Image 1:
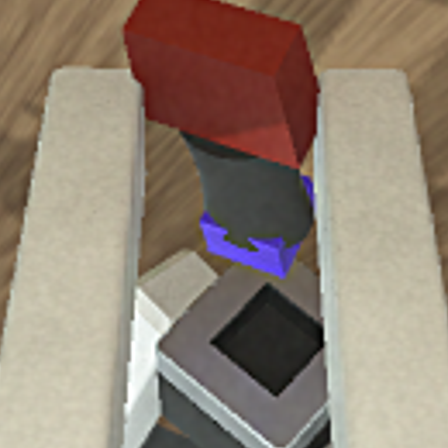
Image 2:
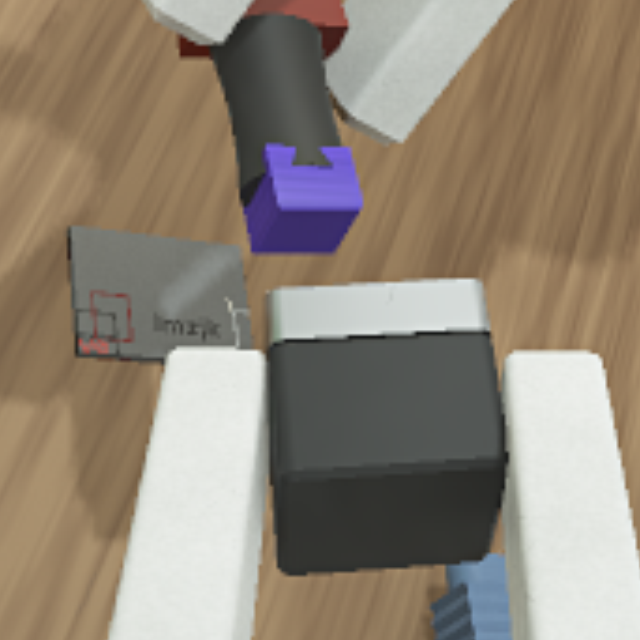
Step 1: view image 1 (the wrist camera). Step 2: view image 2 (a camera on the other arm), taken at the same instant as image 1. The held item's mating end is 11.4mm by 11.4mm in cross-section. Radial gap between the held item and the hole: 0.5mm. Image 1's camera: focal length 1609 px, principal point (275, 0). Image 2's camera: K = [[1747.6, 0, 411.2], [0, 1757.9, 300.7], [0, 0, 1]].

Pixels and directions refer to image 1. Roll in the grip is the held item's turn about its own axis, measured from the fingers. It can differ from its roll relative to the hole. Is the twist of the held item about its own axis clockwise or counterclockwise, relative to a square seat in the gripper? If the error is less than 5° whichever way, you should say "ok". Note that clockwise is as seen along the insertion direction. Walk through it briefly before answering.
Across its tip, its midline runs from (229, 219) to (300, 244)
Square in the fingers, that would run from (225, 234) to (303, 229)
So it's rolled about 25° clockwise
Answer: clockwise

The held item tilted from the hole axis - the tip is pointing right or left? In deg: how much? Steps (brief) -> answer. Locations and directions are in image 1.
Tip at (264, 232)
30 mm back along its center line: (233, 114)
If it were straight, that would be at (269, 114)
The difference has a component of 36.0 px left
At about 8.13 px/mm, that's 36.0 / 8.13 = 4.4 mm
Its back end leans asin(4.4 / 30) = 8° that way, so its tip points right
Answer: right, 8°

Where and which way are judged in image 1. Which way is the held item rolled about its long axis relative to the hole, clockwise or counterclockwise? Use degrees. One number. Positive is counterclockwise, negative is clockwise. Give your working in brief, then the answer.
Across its tip, its midline runs from (229, 219) to (300, 244)
Matched to the hole, that would run from (235, 211) to (294, 253)
So it's rolled about 16° counterclockwise
Answer: 16

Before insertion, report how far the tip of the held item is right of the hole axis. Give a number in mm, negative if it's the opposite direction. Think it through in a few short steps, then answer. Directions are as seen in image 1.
Tip at (264, 232), hole at (272, 338)
Gap along the axis ≈ 19.2 mm
Pushed straight in, it lands at (261, 295)
Its miss has a component of 12.2 px left
Scale that way ≈ 6.84 px/mm
Offset = 12.2 / 6.84 = 1.8 mm
Answer: -1.8

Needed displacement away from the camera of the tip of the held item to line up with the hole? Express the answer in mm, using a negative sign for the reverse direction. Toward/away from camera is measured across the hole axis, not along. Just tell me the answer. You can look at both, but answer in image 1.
-6.8
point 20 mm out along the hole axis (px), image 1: (275, 274)
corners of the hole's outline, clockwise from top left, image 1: (267, 283), (332, 334), (276, 395), (211, 342)
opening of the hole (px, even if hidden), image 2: (369, 340)
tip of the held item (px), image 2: (307, 232)
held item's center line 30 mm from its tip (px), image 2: (264, 40)
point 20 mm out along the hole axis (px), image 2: (353, 204)
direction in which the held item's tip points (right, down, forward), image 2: [0.22, 0.87, -0.45]
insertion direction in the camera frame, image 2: [0.11, 0.83, -0.54]
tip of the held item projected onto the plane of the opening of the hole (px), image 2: (320, 362)

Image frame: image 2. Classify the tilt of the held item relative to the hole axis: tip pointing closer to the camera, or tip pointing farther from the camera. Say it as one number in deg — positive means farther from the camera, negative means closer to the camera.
6

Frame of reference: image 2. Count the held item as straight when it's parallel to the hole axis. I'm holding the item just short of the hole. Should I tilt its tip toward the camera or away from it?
Toward the camera.
